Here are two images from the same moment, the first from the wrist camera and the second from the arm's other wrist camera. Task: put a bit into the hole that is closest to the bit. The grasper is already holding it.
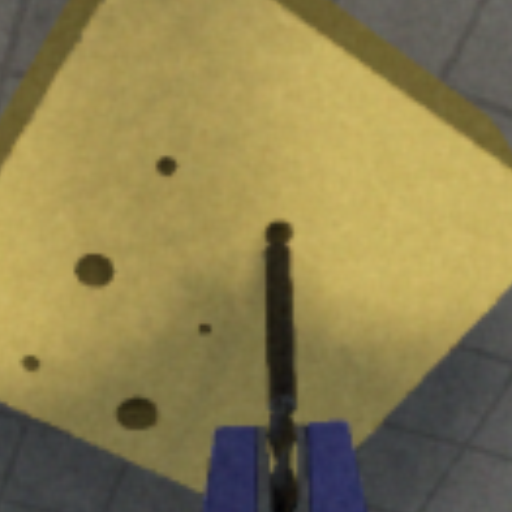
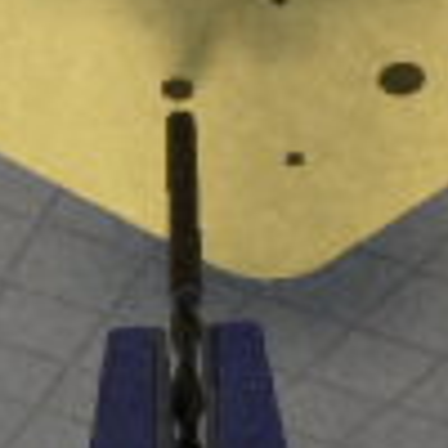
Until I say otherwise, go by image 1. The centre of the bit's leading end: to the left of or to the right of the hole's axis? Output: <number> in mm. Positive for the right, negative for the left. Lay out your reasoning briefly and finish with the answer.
Leading end at (277, 250), hole at (279, 233)
Gap along the axis ≈ 4.3 mm
Pushed straight in, it lands at (273, 233)
Its miss has a component of 5.1 px to the left
Scale that way ≈ 7.71 px/mm
Offset = 5.1 / 7.71 = 0.7 mm
=> -0.7

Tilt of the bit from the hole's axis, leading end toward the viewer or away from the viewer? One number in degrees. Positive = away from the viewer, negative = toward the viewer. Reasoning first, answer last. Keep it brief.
Leading end at (277, 250)
30 mm back along its center line: (283, 424)
If it were straight, that would be at (311, 393)
The difference has a component of 27.1 px away from the viewer
At about 7.13 px/mm, that's 27.1 / 7.13 = 3.8 mm
Its rear end leans asin(3.8 / 30) = 7° that way, so its leading end points toward the viewer
=> -7
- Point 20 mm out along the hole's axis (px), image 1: (299, 319)
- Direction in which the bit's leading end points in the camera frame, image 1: [0.00, -0.78, 0.63]
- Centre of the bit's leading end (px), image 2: (180, 119)
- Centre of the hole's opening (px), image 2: (177, 90)
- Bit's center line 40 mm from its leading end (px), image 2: (189, 400)
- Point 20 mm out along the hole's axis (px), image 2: (161, 231)
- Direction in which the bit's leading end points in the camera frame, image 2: [0.00, -0.78, 0.63]
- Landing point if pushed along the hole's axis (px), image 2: (183, 90)
